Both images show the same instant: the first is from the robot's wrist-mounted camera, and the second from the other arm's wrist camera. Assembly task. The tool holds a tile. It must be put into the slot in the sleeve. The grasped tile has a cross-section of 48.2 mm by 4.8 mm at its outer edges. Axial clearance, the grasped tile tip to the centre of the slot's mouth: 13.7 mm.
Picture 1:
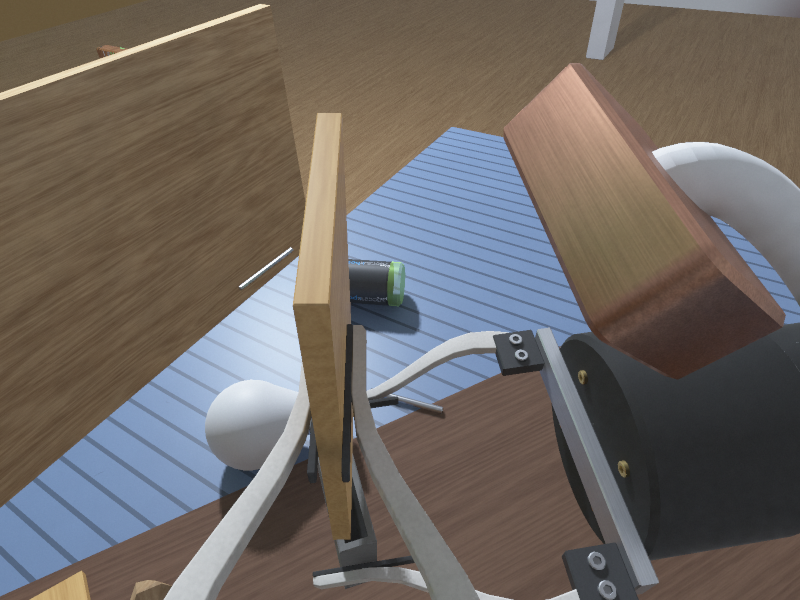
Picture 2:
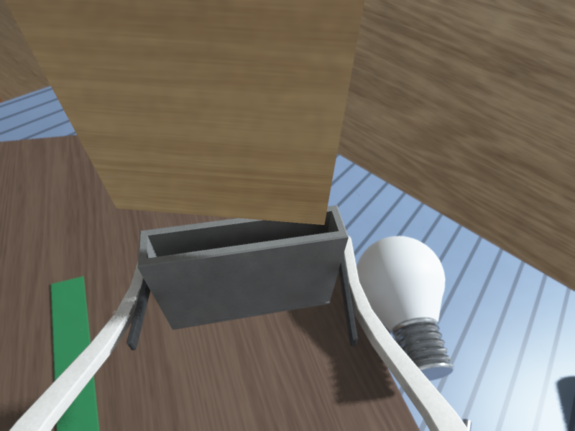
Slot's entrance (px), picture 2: [244, 233]
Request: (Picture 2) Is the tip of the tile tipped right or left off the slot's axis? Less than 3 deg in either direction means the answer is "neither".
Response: neither
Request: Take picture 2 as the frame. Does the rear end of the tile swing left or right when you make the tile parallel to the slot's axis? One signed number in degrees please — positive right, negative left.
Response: 1
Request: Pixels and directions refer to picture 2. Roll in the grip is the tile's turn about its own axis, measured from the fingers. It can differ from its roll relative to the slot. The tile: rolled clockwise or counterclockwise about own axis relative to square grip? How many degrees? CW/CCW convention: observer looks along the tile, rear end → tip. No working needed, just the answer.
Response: 0 deg
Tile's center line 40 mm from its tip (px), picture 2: [190, 40]
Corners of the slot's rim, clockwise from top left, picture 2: [147, 235], [331, 210], [338, 231], [146, 258]
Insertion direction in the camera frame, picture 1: [-0.03, 0.66, 0.75]
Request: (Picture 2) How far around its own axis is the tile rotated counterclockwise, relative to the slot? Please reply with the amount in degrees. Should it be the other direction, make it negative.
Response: -16
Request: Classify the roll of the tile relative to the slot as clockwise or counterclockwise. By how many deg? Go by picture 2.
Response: Clockwise, 16 deg
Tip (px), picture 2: [221, 209]
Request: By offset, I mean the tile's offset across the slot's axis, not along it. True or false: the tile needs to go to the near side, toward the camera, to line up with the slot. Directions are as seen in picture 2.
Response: False
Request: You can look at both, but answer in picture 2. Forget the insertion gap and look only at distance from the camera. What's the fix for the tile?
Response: Move it away from the camera.
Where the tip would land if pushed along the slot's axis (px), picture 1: [346, 474]
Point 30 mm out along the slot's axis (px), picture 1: [331, 416]
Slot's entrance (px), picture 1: [336, 462]
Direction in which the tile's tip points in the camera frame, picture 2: [-0.02, 0.61, 0.79]
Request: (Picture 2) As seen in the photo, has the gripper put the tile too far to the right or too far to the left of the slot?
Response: It has put it too far to the left.
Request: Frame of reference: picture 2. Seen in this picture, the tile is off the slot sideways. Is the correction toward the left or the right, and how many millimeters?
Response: Toward the right, 4.9 mm
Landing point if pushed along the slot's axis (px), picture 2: [226, 241]
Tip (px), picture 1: [344, 455]
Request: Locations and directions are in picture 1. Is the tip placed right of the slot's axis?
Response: Yes
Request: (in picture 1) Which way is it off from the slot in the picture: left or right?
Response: Right
